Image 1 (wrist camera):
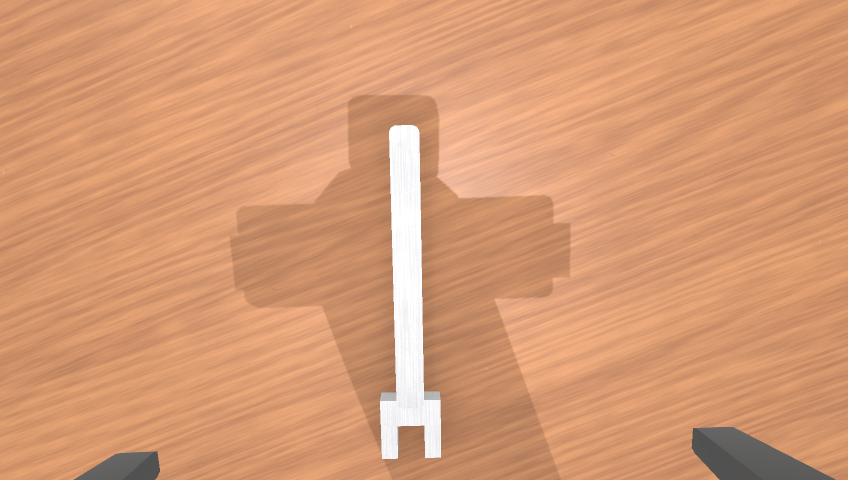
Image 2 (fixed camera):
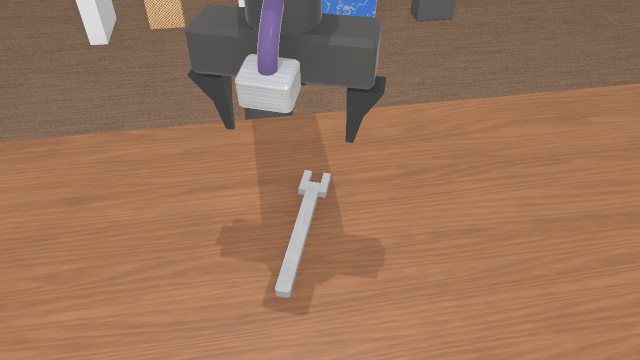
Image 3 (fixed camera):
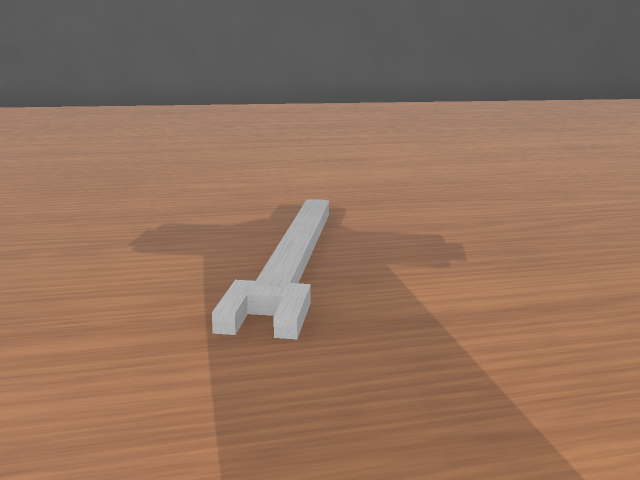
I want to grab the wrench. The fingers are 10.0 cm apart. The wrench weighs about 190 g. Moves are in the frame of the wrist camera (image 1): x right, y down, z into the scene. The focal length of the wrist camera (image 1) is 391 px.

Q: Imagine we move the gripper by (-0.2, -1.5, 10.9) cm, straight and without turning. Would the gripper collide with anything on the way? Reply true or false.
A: false

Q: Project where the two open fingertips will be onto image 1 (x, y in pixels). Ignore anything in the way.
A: (314, 295) and (528, 287)

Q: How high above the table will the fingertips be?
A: 2.3 cm
